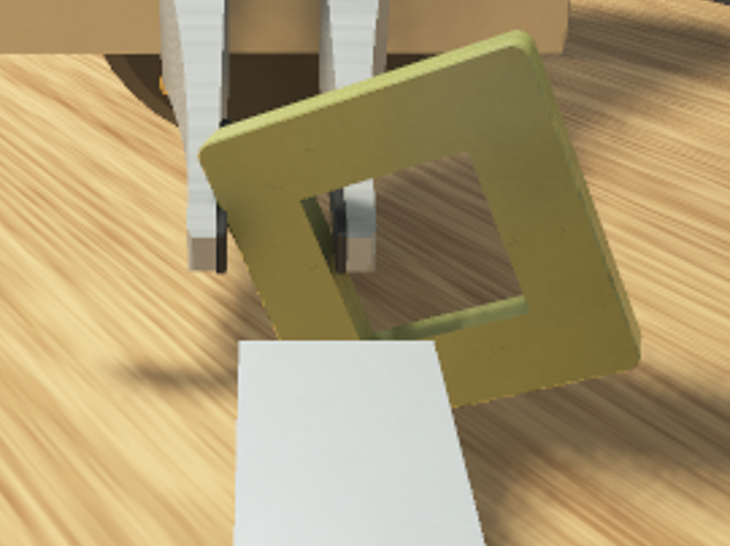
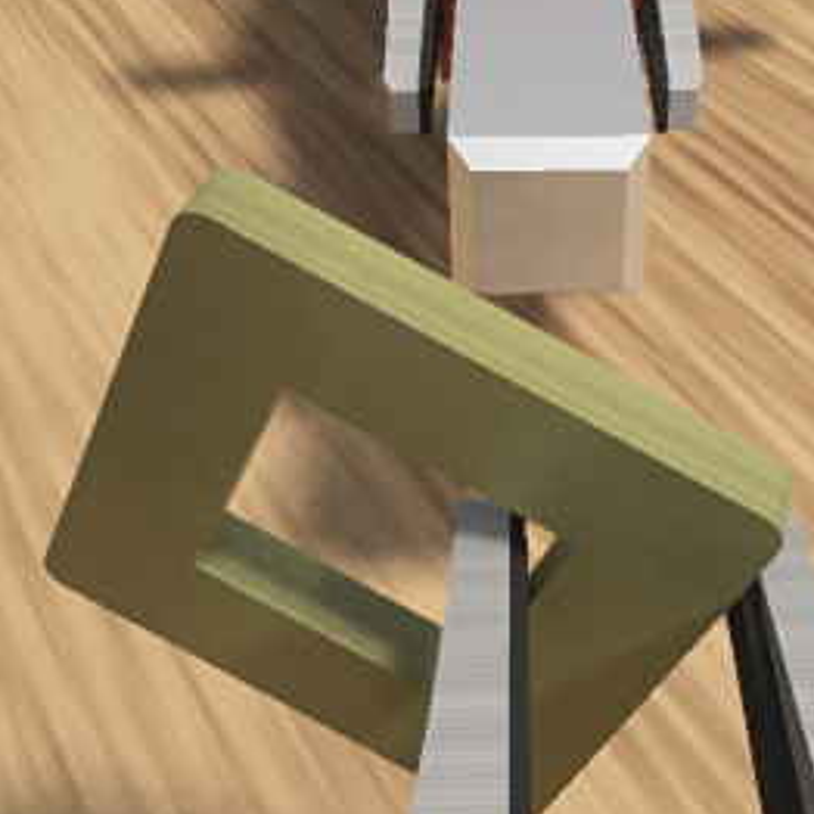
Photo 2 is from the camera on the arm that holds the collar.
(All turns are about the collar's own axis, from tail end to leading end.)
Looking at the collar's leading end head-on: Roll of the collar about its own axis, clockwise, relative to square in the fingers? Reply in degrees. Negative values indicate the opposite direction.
-23.9
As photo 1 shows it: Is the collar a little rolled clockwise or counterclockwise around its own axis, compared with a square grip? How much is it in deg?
counterclockwise, 23.9°
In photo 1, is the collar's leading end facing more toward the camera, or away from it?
toward
